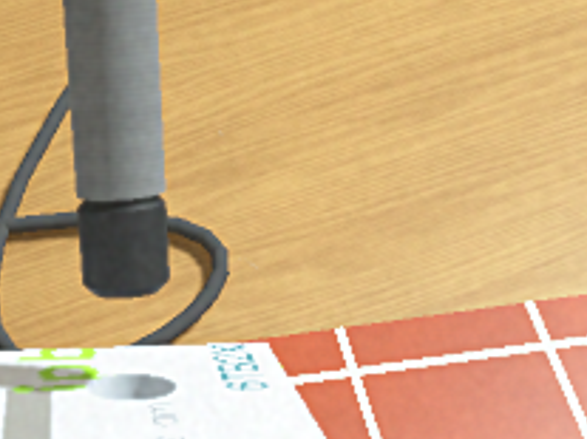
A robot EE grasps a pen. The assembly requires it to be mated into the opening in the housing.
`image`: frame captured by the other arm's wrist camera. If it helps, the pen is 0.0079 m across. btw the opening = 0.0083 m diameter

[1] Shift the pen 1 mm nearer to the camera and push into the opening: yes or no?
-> No. Tilt the pen's tail end 3° to the right, pivoting on its leading end. Then make that move, and slide it straight in.

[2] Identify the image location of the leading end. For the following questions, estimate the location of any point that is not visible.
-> (126, 291)

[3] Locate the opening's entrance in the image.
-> (131, 386)

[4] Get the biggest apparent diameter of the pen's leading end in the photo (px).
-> 65 px

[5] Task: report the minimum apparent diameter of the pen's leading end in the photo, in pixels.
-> 14 px

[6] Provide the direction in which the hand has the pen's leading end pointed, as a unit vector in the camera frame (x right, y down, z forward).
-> [0.08, 0.96, 0.29]

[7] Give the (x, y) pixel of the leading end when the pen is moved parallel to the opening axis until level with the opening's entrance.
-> (127, 382)

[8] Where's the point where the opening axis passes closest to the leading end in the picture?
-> (130, 294)
